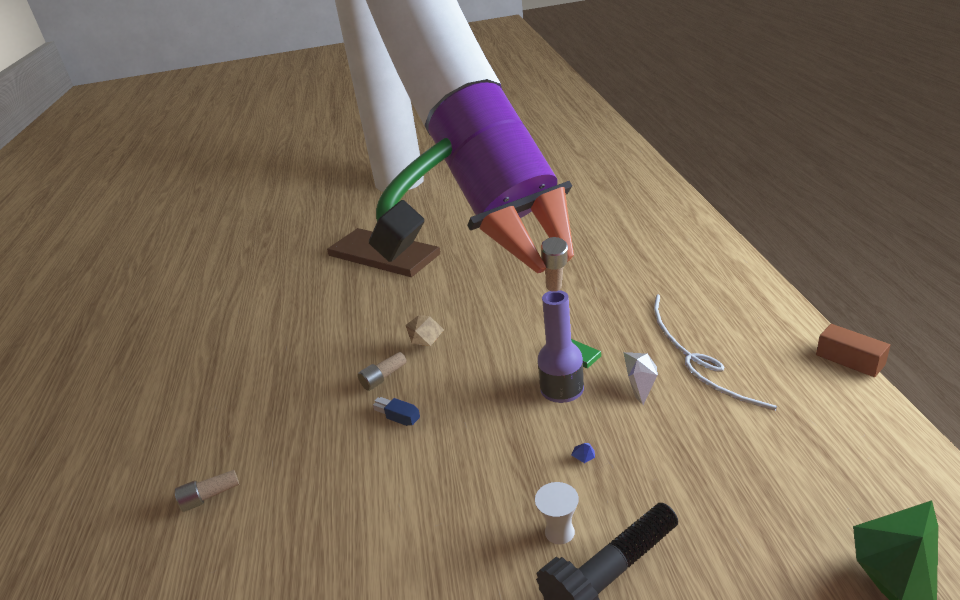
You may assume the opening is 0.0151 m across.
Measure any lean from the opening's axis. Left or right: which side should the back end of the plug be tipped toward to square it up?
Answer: Left
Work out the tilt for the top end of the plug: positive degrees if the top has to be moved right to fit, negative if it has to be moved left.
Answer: -3°
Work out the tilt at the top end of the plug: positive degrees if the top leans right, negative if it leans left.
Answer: +3°
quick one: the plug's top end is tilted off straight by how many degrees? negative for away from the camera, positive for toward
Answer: +16°
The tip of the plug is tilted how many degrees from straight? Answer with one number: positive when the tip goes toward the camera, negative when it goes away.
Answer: -16°
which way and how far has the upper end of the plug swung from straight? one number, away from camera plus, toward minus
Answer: -16°
